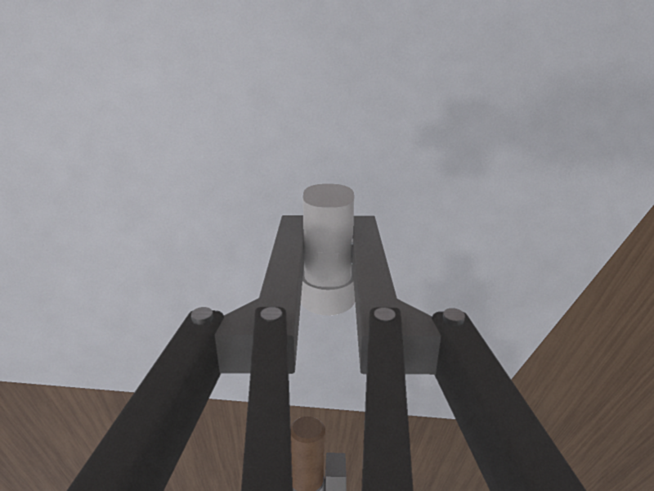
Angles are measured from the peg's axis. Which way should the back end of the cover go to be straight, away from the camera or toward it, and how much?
Away from the camera, 6.4 degrees.
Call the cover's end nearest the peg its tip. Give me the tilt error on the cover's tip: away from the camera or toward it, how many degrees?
Away from the camera, 6.4°
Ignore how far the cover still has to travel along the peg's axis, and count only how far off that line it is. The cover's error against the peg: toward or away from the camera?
Away
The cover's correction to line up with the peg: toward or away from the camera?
Toward
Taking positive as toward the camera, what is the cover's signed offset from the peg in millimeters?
-5.5 mm
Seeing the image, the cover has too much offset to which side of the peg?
The right
